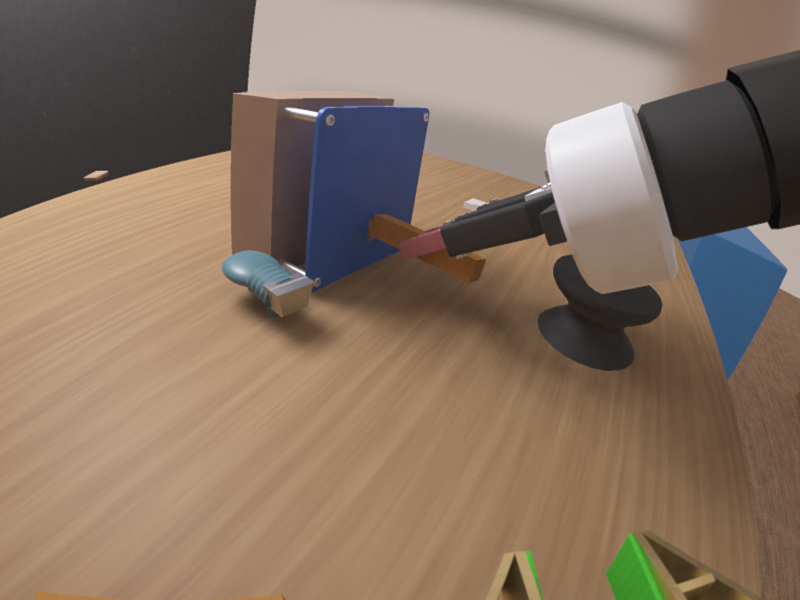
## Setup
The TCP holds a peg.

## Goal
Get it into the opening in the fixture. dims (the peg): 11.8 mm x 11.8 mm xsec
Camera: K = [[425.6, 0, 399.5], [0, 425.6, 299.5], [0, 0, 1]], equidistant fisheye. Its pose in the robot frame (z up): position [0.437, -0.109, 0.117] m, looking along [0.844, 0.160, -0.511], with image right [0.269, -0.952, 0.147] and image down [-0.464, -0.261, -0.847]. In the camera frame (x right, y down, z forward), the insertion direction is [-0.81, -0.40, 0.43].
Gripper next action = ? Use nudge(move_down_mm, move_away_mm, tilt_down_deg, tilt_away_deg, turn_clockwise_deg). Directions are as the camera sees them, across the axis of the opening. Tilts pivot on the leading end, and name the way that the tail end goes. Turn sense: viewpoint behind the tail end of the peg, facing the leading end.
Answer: nudge(3.0, 2.2, -2, 2, -12)
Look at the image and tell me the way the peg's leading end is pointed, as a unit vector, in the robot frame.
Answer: [0.38, 0.93, 0.02]
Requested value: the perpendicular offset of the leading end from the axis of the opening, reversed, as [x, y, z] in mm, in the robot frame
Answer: [0.7, -0.2, -3.6]
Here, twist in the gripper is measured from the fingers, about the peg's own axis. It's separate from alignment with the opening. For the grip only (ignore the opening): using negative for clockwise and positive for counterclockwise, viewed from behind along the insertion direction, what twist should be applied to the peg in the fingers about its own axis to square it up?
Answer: 13°
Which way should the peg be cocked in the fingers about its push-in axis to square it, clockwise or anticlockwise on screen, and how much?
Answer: anticlockwise, 13°
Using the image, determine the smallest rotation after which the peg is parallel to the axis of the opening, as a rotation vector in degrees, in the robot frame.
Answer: [-1, 0, 3]
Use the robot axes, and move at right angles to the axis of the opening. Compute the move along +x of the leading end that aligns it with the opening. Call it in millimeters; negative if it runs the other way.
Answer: 0.7
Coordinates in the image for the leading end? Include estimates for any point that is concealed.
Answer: (377, 224)
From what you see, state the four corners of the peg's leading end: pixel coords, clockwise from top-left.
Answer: (374, 214), (385, 215), (380, 232), (368, 233)
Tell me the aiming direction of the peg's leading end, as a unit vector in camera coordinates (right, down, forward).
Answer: [-0.78, -0.43, 0.46]
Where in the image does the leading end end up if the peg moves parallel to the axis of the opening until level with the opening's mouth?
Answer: (374, 223)
